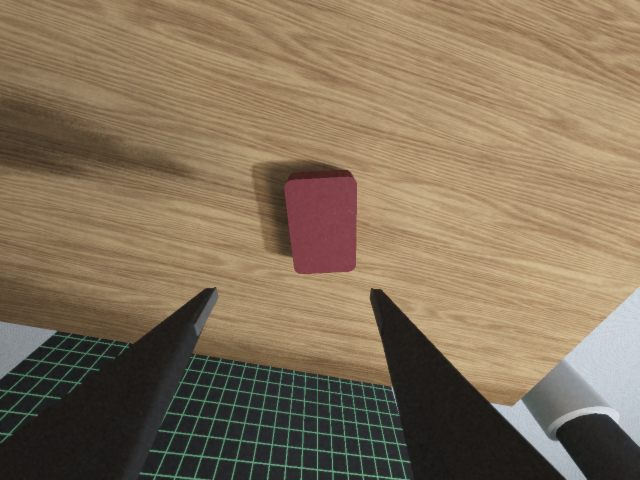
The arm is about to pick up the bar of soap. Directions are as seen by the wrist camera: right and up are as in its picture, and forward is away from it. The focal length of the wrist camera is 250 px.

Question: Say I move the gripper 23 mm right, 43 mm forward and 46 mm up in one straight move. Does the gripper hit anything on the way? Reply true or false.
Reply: false

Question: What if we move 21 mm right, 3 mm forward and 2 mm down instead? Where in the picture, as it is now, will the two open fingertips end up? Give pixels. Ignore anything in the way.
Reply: (263, 295) and (411, 295)

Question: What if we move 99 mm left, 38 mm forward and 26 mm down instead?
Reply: (85, 321) and (201, 321)

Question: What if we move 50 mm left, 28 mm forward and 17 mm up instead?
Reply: (151, 253) and (275, 254)

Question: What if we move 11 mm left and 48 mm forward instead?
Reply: (230, 277) and (339, 277)
